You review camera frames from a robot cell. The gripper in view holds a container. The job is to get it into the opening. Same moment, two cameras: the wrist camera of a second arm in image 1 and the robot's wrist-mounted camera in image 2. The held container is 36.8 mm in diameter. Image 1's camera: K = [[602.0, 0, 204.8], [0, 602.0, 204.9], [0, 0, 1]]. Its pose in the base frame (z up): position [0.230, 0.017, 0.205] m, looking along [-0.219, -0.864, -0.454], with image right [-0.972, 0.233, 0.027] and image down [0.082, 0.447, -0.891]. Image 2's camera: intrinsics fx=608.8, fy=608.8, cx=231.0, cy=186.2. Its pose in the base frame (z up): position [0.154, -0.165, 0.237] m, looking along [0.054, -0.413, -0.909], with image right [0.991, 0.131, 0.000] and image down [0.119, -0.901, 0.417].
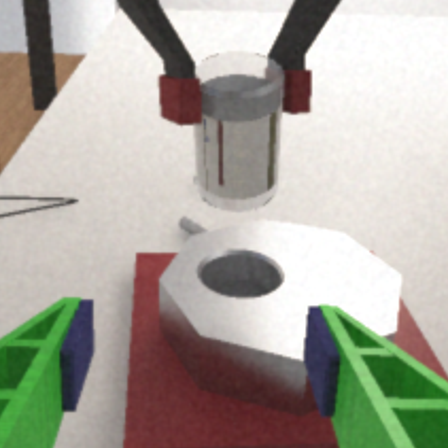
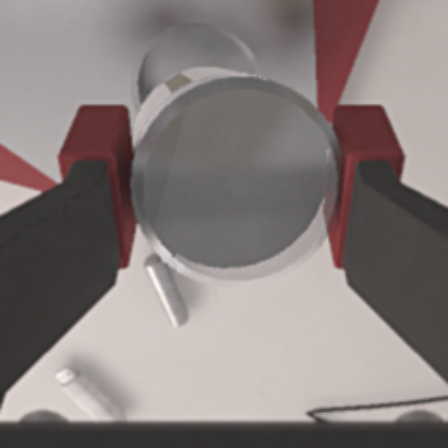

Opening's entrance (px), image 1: (240, 272)
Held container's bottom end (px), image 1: (237, 188)
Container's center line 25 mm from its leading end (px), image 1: (237, 143)
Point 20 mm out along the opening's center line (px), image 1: (243, 237)
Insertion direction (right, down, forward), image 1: [-0.03, 0.89, 0.45]
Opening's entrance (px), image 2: (196, 89)
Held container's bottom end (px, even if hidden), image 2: (205, 138)
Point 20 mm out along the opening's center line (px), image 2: (193, 108)
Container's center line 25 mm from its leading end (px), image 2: (217, 153)
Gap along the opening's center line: 46.7 mm
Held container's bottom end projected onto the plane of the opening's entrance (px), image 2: (210, 89)
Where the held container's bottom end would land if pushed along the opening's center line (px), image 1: (232, 274)

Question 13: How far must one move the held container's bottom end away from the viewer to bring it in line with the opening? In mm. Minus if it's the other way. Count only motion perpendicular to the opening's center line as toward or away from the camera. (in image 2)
0.9

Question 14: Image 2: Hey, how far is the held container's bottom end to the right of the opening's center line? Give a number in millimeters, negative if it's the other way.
4.6

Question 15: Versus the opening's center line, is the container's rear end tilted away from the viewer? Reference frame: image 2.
No

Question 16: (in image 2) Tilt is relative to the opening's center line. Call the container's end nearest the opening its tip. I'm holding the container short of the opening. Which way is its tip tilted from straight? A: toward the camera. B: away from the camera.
B

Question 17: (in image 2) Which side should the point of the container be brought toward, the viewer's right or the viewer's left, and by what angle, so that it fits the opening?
The viewer's right, 6°

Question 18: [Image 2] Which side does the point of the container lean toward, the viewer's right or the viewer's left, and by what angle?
The viewer's left, 6°

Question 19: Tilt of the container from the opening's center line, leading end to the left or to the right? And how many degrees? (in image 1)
2 degrees right

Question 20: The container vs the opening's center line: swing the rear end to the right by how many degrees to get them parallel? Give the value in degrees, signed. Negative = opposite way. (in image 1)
2
